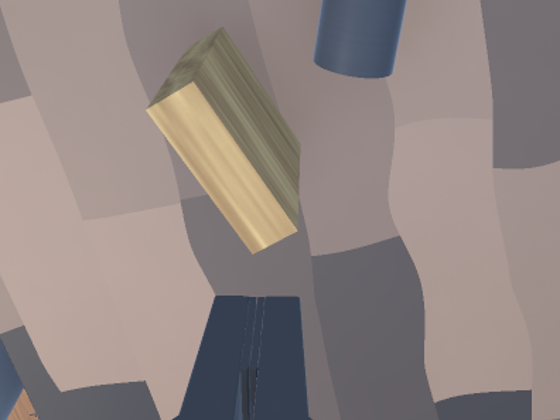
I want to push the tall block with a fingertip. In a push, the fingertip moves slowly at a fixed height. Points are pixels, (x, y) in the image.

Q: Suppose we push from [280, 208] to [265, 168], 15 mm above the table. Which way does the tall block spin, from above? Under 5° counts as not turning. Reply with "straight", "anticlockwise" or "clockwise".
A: straight
